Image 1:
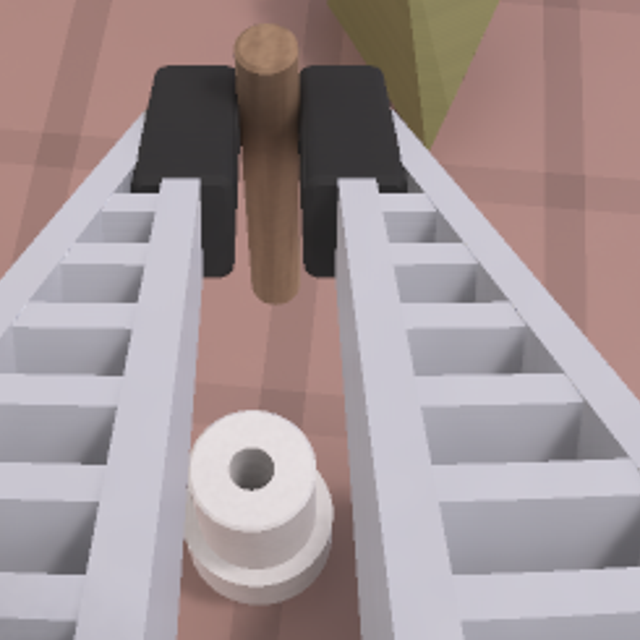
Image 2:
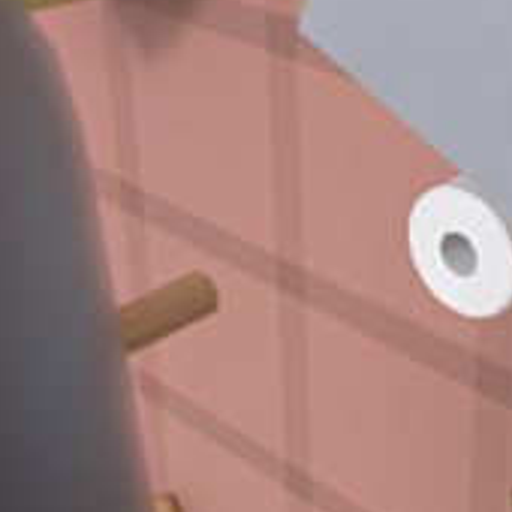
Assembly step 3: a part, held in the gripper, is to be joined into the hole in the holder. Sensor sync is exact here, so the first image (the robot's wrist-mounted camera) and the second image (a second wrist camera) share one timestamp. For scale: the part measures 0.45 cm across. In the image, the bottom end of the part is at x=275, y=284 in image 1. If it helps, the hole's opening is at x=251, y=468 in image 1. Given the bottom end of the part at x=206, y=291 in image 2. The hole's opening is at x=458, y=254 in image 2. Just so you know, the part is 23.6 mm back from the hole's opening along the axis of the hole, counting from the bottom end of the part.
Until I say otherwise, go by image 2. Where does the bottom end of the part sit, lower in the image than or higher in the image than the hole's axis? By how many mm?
higher, 8.0 mm

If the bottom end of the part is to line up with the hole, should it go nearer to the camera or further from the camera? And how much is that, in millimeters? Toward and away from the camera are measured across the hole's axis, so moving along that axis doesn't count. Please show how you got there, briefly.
Image 2: leading end at x=206, y=291, hole at x=458, y=254
Image 1: leading end at x=275, y=284, hole at x=251, y=468
Let g be the gap along the axis, d the offset away from image 2's camera, and s the offset downward in image 2
s ≈ -8.0 mm
In image 2 it looks 22.1 mm out along the axis: 0.76 g + 0.65 d + 0.02 s = 22.1
In image 1 it looks 16.7 mm out along the axis: 0.33 g + 0.85 d - 0.41 s = 16.7
Solving: g = 23.6 mm, d = 6.6 mm
So: nearer, 6.6 mm
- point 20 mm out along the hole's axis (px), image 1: x=243, y=398
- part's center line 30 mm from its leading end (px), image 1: x=268, y=98
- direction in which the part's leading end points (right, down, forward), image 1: [0.02, 0.55, 0.84]
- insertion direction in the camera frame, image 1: [0.03, 0.54, 0.84]
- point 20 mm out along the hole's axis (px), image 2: x=307, y=333
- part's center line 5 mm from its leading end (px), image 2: x=165, y=311
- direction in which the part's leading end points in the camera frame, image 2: [0.83, -0.40, 0.39]
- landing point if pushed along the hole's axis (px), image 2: x=382, y=204
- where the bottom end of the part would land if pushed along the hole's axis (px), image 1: x=280, y=382
